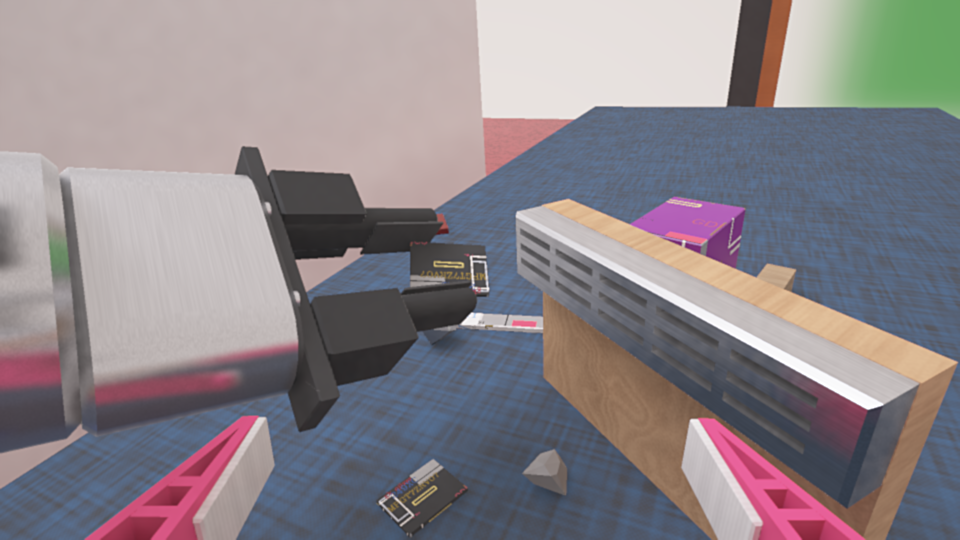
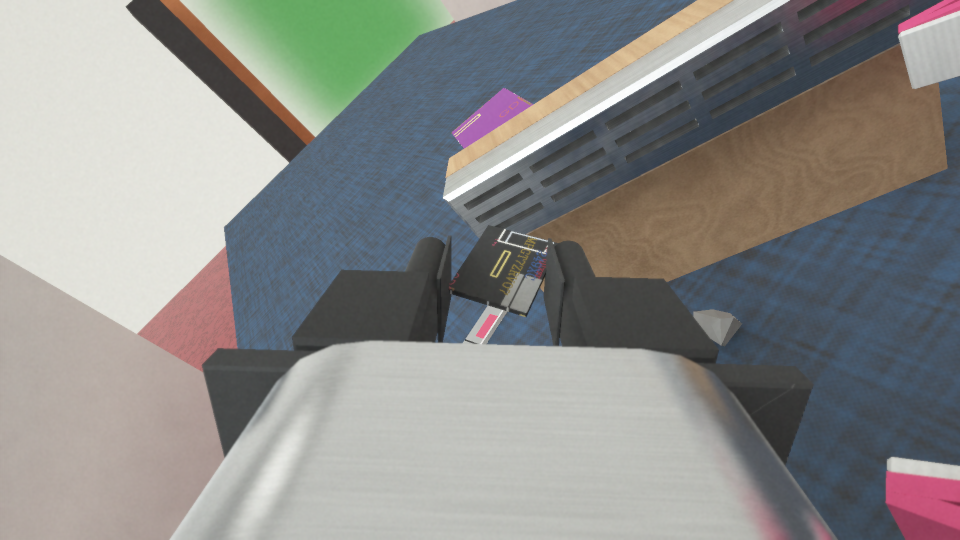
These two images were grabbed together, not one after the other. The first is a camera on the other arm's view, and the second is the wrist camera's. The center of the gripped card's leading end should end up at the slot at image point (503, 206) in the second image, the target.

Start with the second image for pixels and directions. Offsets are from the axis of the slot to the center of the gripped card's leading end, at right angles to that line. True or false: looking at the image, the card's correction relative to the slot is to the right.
False

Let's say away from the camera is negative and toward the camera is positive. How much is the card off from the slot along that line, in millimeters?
+9.0 mm

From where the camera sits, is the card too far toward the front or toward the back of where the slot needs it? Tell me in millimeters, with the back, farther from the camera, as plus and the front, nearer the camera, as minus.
-9.0 mm

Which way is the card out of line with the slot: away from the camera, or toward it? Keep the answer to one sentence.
It is out of line toward the camera.

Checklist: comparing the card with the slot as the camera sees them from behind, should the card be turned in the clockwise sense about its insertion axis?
No

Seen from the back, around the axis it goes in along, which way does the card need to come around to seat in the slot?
Counterclockwise

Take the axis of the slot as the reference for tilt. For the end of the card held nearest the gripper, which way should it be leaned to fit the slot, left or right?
right

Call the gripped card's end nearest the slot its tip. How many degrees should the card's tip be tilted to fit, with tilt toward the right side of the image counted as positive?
-20°
